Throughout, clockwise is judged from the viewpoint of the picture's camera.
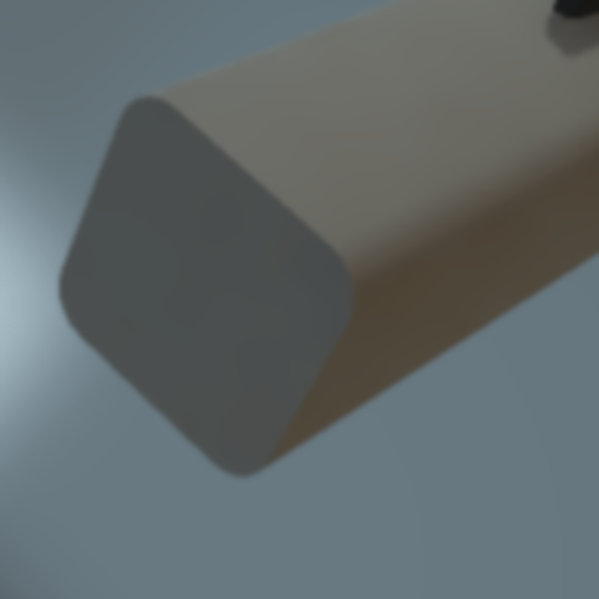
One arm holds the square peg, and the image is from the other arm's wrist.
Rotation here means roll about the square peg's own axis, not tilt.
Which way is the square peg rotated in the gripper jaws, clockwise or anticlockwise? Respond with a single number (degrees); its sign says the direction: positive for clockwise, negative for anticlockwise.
8
